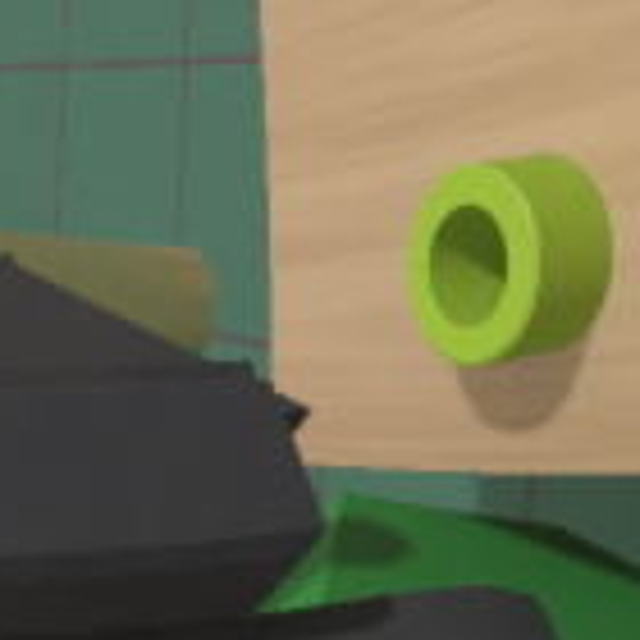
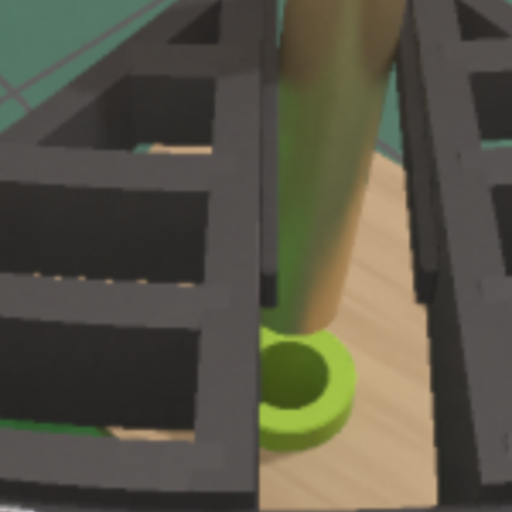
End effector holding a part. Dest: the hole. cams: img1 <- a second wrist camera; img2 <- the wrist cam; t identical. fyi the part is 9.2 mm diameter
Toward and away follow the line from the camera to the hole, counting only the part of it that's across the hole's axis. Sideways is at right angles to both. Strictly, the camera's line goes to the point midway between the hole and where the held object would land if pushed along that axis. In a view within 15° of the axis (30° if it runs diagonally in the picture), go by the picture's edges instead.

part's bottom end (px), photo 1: (178, 315)
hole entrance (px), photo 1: (467, 266)
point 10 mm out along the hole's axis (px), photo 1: (361, 280)
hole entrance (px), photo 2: (288, 375)
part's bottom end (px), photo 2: (293, 299)
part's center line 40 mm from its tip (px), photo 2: (337, 47)
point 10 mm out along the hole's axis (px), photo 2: (288, 344)
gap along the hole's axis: 26.1 mm
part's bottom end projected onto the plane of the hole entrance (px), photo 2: (291, 387)
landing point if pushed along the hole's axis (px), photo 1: (479, 278)
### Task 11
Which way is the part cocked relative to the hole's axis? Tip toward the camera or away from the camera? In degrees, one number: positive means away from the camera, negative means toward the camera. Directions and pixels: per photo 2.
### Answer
-6
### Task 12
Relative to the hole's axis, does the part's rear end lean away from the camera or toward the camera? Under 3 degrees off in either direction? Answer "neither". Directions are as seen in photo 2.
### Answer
away
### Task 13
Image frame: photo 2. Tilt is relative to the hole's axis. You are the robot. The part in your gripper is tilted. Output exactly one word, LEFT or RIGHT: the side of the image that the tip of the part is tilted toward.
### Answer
LEFT
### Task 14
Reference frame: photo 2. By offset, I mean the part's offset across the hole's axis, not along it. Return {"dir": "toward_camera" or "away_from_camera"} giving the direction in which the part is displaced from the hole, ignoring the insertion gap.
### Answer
{"dir": "toward_camera"}
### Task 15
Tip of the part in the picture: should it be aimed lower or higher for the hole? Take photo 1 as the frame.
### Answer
higher
